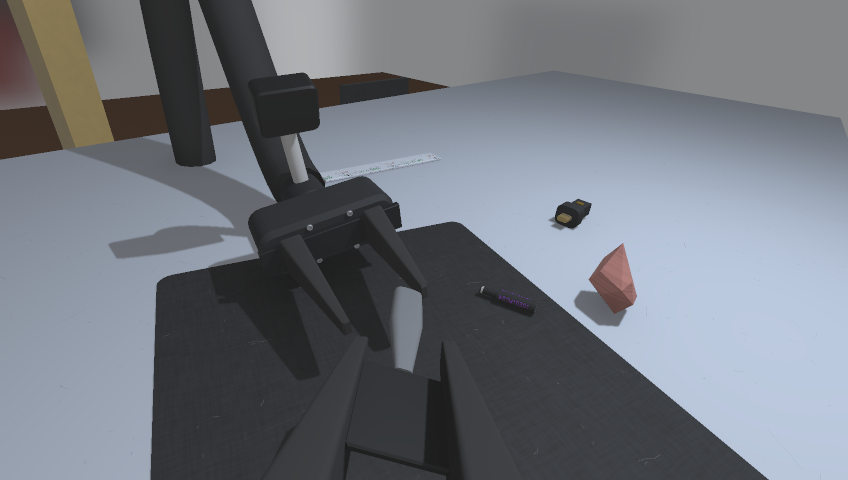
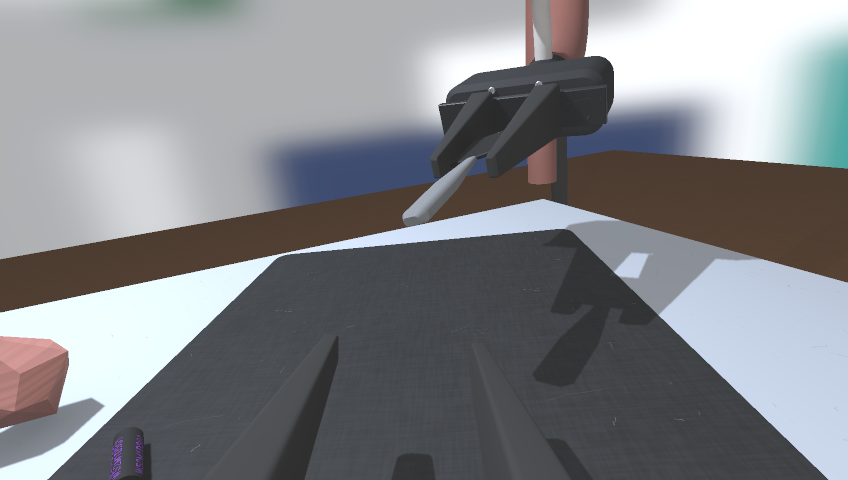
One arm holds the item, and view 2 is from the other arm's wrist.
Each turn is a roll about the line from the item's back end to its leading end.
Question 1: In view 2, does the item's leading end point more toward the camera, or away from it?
Toward

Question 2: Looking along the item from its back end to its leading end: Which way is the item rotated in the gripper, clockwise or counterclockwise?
Clockwise

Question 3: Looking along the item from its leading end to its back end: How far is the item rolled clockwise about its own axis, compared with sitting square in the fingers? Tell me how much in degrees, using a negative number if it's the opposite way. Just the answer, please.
-15

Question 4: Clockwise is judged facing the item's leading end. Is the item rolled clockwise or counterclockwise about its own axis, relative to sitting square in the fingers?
Counterclockwise

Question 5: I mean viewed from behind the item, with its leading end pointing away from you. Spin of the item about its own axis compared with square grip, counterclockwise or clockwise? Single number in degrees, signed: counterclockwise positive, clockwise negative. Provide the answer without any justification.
-15
